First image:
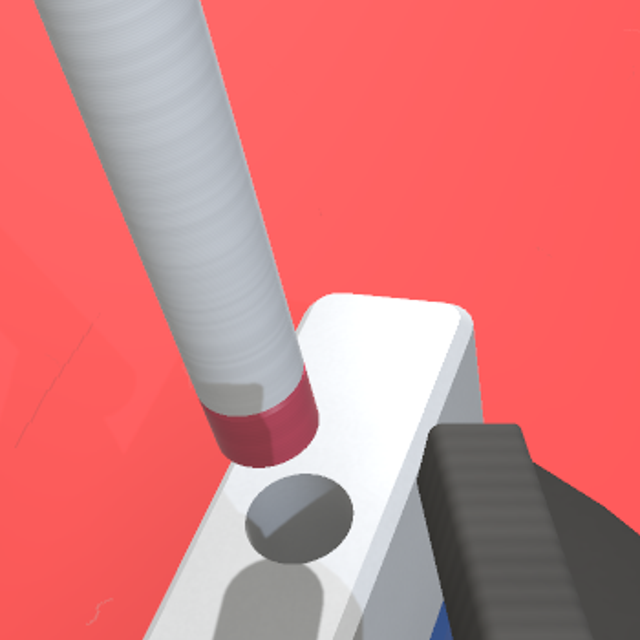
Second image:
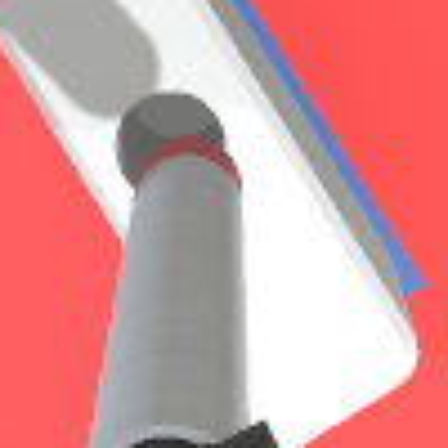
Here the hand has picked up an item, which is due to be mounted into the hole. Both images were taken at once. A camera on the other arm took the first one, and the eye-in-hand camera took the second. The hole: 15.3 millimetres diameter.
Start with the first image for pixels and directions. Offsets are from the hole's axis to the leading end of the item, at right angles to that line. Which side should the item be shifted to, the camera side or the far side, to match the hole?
The camera side, 3.1 mm.
